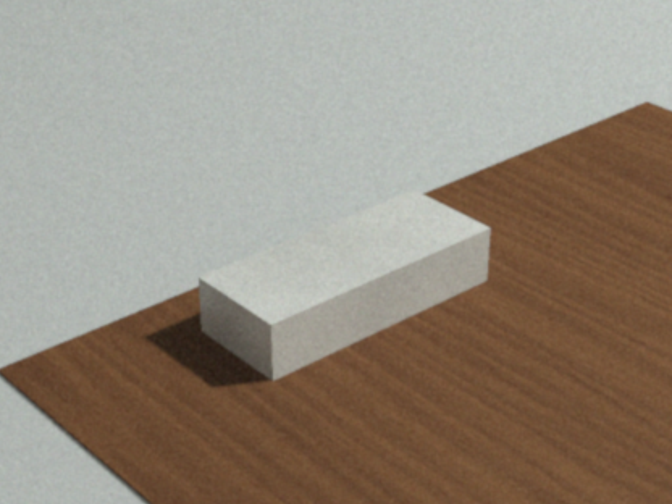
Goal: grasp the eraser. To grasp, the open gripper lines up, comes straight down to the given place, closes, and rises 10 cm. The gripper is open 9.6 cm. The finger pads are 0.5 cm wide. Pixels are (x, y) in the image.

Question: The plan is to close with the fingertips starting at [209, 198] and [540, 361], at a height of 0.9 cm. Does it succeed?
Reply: Yes
